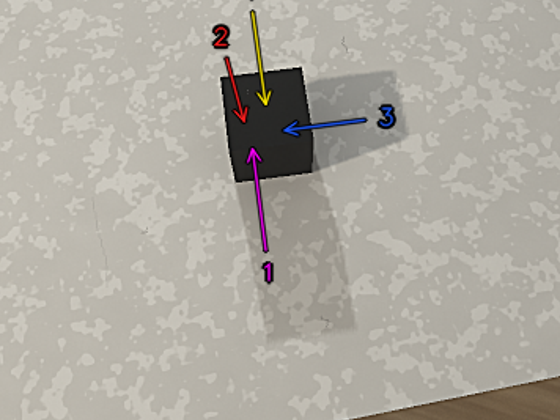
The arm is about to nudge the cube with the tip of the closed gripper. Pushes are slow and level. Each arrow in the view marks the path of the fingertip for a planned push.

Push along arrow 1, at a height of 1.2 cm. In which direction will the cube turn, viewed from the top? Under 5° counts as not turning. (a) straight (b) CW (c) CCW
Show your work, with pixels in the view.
The push goes from [265, 250] to [252, 149].
In the view, it goes mostly up.
The center of mass is at [267, 126]. Projected to the push's height, it's at [268, 133].
The push's line passes left of the center of mass.
Pushing up, left of the center of mass, turns it clockwise.
Answer: b
